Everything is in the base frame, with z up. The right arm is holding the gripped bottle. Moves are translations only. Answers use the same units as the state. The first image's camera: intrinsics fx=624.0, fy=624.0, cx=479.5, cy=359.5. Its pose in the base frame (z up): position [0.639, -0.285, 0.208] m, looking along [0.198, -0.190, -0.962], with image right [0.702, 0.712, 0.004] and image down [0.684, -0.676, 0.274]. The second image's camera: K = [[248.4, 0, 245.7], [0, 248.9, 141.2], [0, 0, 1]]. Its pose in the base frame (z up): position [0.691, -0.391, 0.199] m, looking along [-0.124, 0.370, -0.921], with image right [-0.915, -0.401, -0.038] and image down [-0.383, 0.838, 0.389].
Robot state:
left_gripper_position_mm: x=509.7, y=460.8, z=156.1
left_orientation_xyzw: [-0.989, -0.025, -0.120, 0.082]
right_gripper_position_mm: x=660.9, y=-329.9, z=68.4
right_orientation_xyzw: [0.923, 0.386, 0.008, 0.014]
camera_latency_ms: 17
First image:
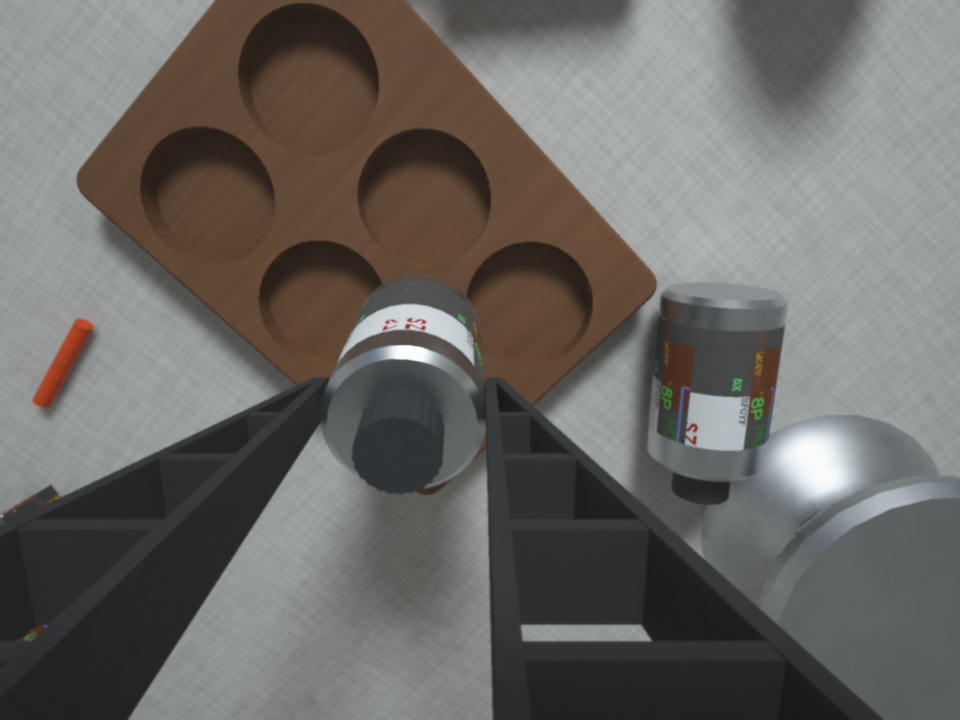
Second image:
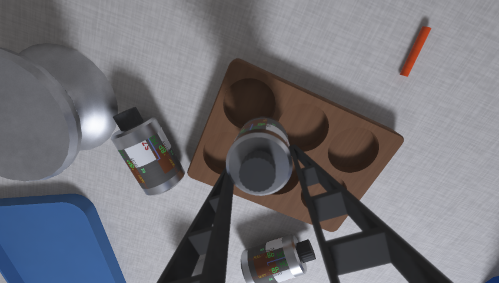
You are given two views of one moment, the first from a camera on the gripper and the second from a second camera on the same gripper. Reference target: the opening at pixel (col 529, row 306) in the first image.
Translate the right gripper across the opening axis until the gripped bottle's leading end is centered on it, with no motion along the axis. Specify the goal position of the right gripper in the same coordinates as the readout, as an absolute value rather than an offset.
x=680.5, y=-301.9, z=68.4
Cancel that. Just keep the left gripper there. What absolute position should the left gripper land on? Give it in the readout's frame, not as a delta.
x=509.7, y=460.8, z=156.1
